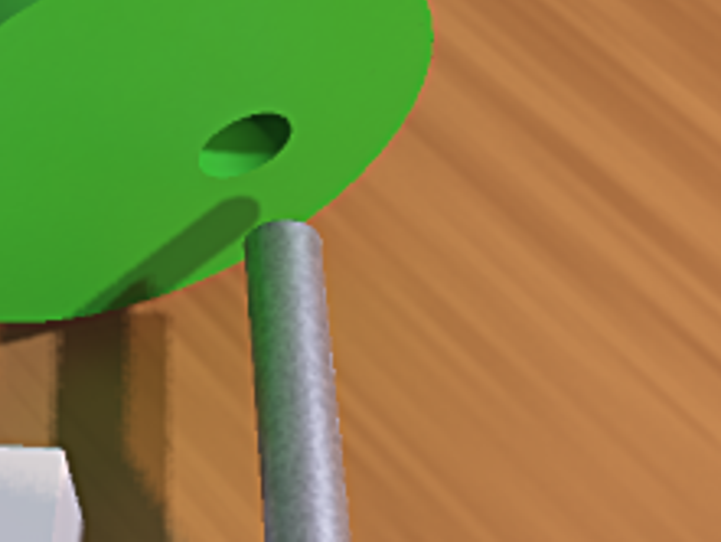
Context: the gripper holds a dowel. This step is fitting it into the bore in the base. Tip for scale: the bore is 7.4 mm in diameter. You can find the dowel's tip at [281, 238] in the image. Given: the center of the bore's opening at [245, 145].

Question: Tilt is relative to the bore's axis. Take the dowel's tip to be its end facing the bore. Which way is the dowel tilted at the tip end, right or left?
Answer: Right
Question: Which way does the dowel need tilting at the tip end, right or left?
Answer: Left
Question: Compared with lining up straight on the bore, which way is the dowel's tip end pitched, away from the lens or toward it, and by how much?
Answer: Away from the lens, 6°
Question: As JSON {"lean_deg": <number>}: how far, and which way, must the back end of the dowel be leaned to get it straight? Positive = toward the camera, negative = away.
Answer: {"lean_deg": -6}
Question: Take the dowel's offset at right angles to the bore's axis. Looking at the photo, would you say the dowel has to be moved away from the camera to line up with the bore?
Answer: No
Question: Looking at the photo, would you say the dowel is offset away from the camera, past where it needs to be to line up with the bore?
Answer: Yes
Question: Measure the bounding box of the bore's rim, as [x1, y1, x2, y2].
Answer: [198, 112, 291, 177]
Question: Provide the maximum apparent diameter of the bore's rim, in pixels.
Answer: 100
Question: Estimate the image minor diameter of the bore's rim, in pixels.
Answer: 52
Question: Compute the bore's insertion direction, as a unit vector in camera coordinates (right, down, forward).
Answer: [-0.35, -0.67, 0.65]
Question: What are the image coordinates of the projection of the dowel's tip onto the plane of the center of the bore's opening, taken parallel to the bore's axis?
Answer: [258, 190]
